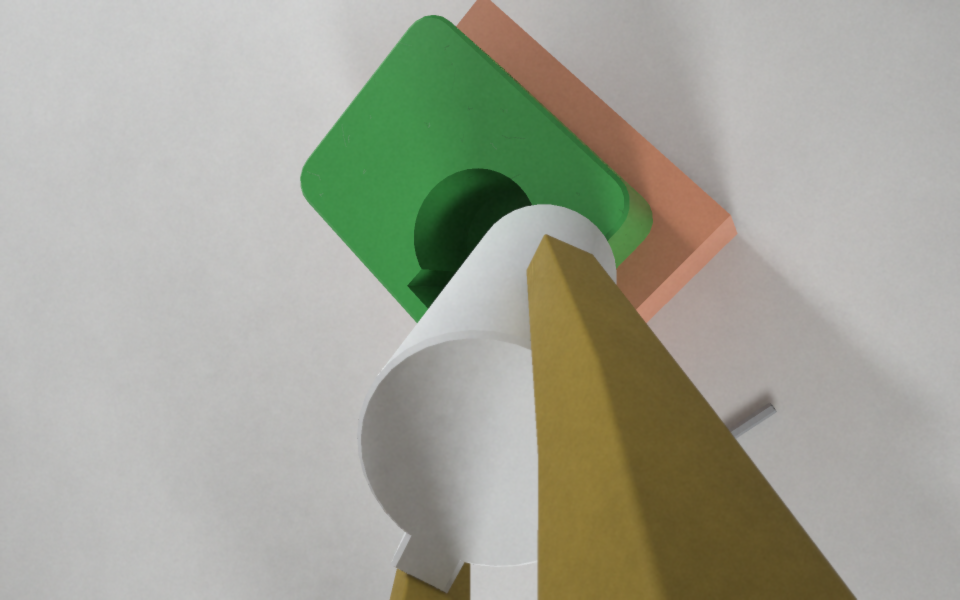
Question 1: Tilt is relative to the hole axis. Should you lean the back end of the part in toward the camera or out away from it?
away
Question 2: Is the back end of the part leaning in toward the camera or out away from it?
toward
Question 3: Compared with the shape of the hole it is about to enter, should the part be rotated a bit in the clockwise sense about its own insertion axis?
Yes
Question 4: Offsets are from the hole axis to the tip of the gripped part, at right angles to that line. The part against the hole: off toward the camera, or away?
toward the camera
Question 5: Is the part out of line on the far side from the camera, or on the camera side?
On the camera side, 24 mm.
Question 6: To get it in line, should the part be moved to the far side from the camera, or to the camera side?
To the far side from the camera, 24 mm.
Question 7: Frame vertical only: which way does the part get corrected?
Toward the top
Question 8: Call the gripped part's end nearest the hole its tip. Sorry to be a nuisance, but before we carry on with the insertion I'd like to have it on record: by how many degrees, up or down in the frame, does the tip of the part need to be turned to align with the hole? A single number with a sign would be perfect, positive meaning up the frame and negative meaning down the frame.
-15°
